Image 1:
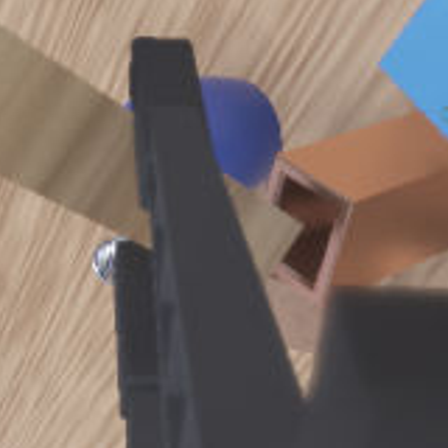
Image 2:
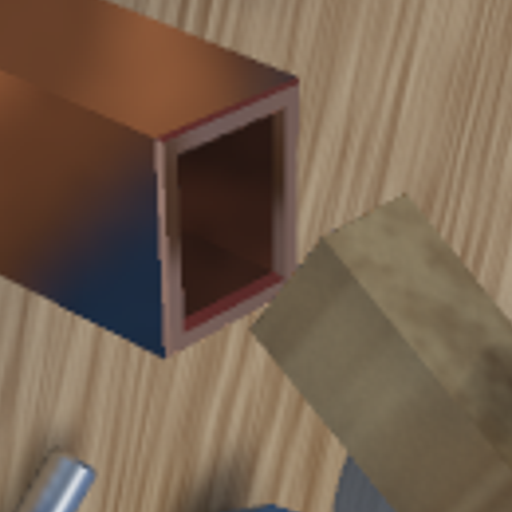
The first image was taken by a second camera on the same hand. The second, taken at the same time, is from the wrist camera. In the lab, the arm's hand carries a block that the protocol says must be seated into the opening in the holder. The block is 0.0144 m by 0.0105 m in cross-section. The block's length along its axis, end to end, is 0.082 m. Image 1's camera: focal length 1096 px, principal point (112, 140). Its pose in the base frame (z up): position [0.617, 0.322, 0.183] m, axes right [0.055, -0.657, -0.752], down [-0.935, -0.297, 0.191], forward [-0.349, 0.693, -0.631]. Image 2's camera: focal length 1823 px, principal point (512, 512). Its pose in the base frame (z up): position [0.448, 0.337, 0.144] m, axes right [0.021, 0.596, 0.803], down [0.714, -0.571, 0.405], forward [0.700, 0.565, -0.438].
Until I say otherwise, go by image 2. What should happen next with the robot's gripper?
Tilt the block's rear end 26 degrees up in the image and 22 degrees closer to the camera, pivoting on its tip. Then push it straight in.
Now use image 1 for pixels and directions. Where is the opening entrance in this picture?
(297, 231)
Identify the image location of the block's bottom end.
(255, 246)
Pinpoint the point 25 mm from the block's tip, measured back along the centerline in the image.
(180, 203)
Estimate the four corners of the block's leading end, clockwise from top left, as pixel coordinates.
(257, 194), (304, 225), (254, 300), (209, 266)
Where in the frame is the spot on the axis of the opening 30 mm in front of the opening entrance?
(169, 279)
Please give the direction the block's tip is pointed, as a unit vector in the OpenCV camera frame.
[0.54, 0.33, 0.78]
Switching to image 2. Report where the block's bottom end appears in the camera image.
(326, 261)
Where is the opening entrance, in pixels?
(234, 220)
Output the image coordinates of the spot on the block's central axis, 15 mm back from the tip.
(438, 400)
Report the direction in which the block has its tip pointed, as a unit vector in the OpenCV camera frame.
[-0.63, -0.78, 0.03]
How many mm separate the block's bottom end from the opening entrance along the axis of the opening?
10 mm
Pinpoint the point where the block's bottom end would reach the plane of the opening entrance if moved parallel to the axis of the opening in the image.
(235, 220)
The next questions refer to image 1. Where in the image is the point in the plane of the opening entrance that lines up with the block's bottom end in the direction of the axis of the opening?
(296, 231)
